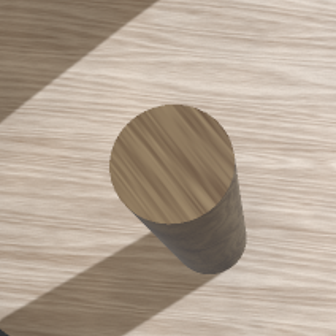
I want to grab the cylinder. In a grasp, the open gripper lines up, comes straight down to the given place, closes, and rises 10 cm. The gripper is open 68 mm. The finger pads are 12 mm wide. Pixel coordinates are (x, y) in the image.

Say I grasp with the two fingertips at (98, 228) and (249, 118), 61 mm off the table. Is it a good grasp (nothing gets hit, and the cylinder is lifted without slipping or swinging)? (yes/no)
yes
